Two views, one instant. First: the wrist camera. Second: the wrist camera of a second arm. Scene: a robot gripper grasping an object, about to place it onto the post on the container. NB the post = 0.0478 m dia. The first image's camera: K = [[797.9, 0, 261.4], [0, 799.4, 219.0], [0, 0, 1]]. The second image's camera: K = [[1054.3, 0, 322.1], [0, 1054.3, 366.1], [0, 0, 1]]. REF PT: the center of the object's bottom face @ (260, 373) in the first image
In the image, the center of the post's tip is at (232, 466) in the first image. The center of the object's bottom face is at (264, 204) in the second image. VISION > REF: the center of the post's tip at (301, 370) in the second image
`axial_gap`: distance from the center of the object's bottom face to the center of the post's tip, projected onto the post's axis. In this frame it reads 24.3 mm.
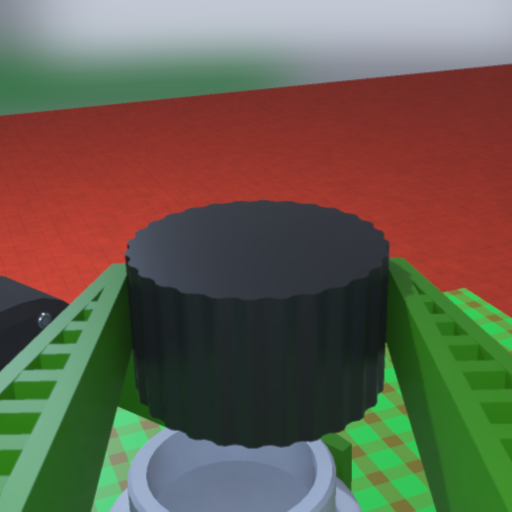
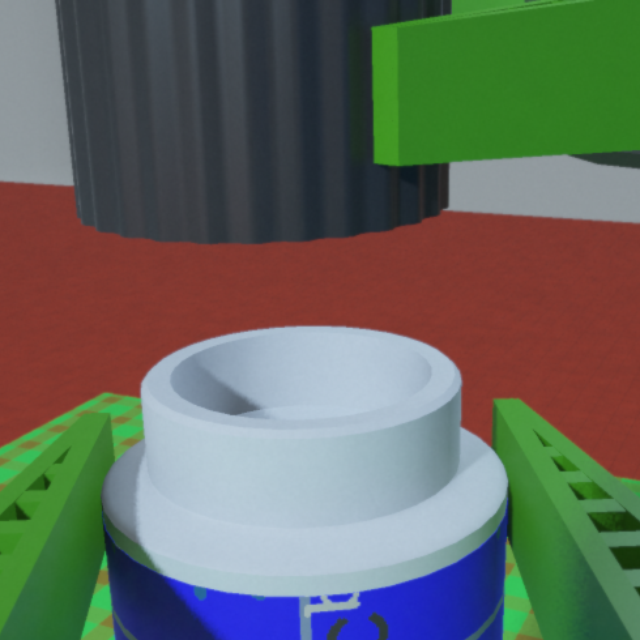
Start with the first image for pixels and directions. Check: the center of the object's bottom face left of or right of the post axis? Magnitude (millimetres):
6.9 mm right
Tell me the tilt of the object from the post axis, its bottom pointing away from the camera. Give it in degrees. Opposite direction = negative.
0
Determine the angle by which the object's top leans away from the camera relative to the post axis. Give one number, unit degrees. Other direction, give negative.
0
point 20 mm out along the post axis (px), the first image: (229, 390)
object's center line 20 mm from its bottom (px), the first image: (258, 290)
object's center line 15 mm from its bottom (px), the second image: (260, 99)
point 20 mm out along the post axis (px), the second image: (296, 239)
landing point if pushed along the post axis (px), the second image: (271, 360)
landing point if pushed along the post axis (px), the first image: (261, 465)
